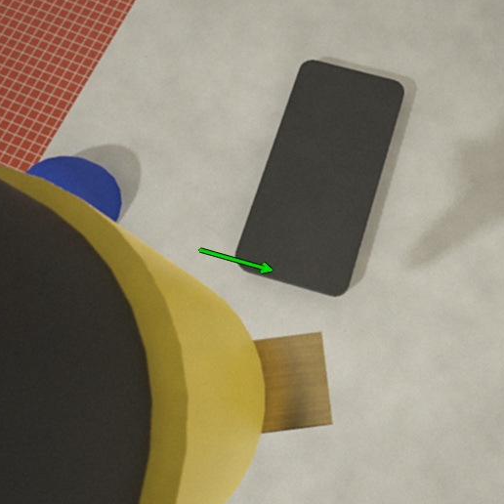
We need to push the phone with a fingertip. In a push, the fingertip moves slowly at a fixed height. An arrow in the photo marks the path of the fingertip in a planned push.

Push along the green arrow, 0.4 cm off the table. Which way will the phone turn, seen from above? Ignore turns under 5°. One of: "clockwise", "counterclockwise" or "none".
counterclockwise
